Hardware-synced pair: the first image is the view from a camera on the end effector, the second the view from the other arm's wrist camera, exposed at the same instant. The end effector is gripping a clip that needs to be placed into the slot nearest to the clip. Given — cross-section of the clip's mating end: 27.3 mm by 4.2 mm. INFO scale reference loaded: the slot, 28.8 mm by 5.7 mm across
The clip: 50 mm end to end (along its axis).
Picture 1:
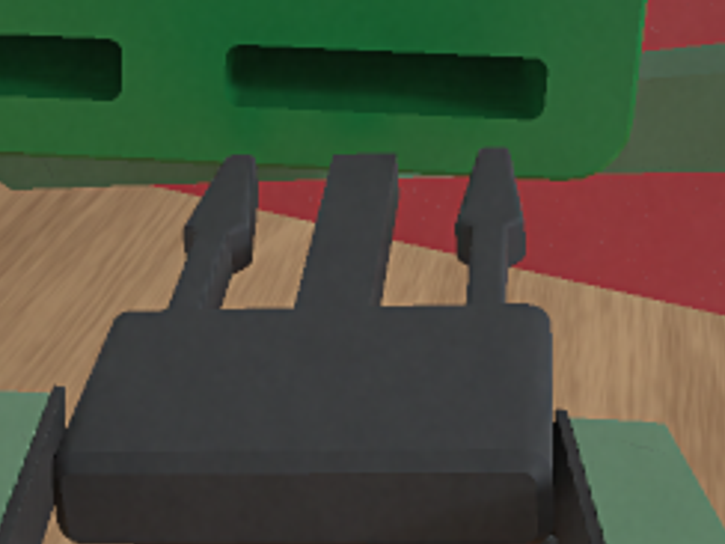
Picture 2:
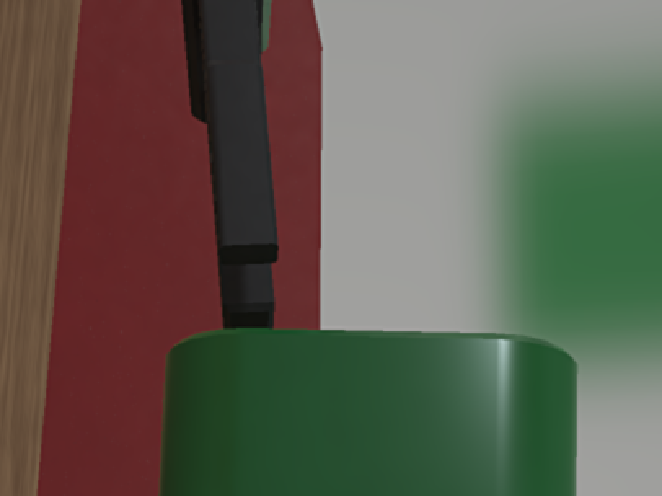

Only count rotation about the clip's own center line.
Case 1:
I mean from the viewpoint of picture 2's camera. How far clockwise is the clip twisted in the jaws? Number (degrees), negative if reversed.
+7
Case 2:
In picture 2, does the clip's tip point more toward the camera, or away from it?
toward
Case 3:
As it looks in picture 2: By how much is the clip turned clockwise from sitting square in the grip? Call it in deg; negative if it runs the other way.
+7
